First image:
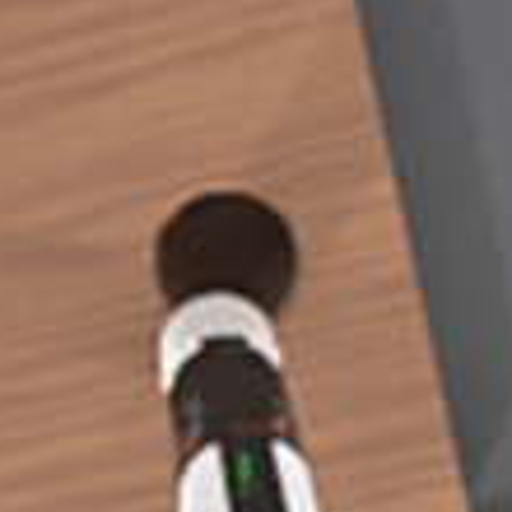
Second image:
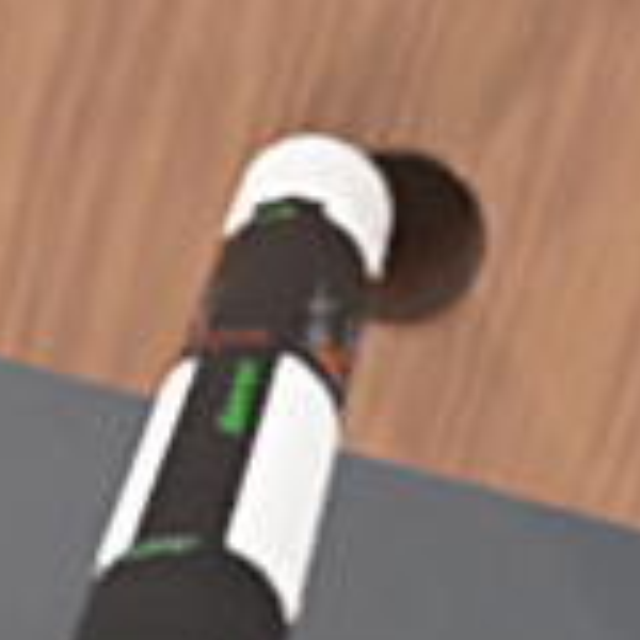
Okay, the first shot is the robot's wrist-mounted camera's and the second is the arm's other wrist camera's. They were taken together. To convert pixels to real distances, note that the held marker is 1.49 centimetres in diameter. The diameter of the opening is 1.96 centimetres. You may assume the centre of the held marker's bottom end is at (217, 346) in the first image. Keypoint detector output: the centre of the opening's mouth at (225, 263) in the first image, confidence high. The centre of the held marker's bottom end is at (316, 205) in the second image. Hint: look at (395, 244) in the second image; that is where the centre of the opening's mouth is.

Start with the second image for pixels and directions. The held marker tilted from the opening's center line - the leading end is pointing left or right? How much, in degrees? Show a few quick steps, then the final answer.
Leading end at (316, 205)
50 mm back along its center line: (244, 438)
If it were straight, that would be at (310, 416)
The difference has a component of 66.3 px left
At about 12.05 px/mm, that's 66.3 / 12.05 = 5.5 mm
Its rear end leans asin(5.5 / 50) = 6° that way, so its leading end points right
=> 6° right
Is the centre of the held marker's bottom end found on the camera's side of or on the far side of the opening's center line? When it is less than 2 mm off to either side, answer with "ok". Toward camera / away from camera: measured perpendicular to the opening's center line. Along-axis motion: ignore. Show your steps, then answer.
The second image: leading end at (316, 205), opening at (395, 244)
The first image: leading end at (217, 346), opening at (225, 263)
Let g be the gap along the axis, d the offset away from the second image's camera, and s the offset to the right in the second image
s ≈ -8.1 mm
In the second image it looks -4.2 mm out along the axis: 0.36 g + 0.93 d + 0.04 s = -4.2
In the first image it looks 11.1 mm out along the axis: 0.25 g - 0.57 d - 0.78 s = 11.1
Solving: g = 5.1 mm, d = -6.1 mm
=> Camera's side
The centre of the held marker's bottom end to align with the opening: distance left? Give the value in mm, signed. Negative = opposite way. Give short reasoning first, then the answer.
Leading end at (316, 205), opening at (395, 244)
Gap along the axis ≈ 5.0 mm
Pushed straight in, it lands at (317, 188)
Its miss has a component of 77.9 px left
Scale that way ≈ 9.64 px/mm
Offset = 77.9 / 9.64 = 8.1 mm
=> -8.1
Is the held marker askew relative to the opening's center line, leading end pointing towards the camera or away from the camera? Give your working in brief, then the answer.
Leading end at (316, 205)
50 mm back along its center line: (244, 438)
If it were straight, that would be at (310, 416)
The difference has a component of 23.4 px away from the camera
At about 10.88 px/mm, that's 23.4 / 10.88 = 2.2 mm
Its rear end leans asin(2.2 / 50) = 3° that way, so its leading end points towards the camera
=> Towards
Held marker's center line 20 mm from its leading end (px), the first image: (228, 402)
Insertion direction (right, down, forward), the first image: [0.00, -0.36, 0.93]
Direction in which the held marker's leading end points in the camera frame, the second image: [0.06, -0.52, 0.85]
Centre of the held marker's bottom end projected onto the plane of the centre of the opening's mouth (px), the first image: (218, 335)
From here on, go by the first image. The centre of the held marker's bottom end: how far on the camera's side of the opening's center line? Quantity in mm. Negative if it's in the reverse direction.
-10.1
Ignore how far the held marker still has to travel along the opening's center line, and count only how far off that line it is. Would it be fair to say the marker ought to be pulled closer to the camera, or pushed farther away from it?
pulled
